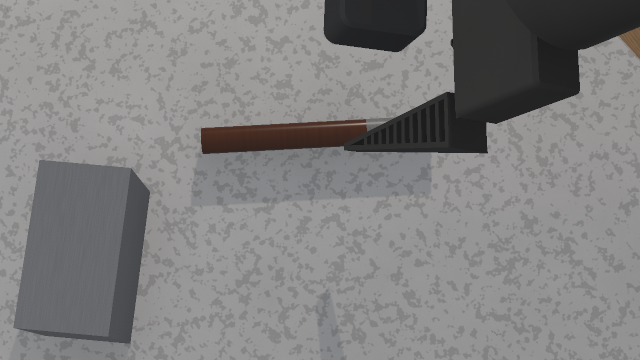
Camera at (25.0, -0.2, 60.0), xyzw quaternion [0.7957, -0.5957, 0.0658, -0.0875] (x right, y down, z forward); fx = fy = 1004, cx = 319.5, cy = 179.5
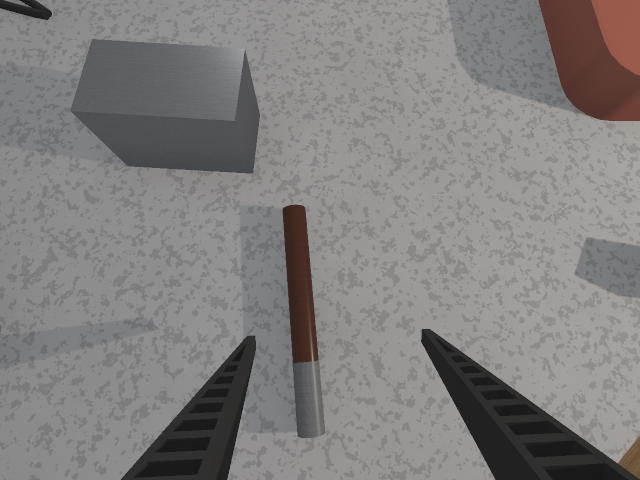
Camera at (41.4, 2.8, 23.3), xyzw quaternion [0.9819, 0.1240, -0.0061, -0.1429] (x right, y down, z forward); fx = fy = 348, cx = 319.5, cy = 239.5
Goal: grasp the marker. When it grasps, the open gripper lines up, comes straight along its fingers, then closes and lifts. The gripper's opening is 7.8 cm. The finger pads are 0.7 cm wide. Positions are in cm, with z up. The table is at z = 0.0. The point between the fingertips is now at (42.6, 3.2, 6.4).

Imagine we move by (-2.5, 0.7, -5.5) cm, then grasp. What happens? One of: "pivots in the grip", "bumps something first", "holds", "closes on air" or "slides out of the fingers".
holds

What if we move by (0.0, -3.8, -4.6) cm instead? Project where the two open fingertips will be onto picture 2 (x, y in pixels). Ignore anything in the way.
(248, 410) and (385, 404)

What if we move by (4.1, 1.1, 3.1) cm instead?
(353, 340) and (552, 332)

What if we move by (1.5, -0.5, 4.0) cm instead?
(275, 367) and (494, 358)

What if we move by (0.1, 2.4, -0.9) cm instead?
(275, 296) and (426, 290)

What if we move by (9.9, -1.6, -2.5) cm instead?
(439, 423) and (588, 416)

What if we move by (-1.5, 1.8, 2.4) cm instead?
(225, 287) and (411, 281)
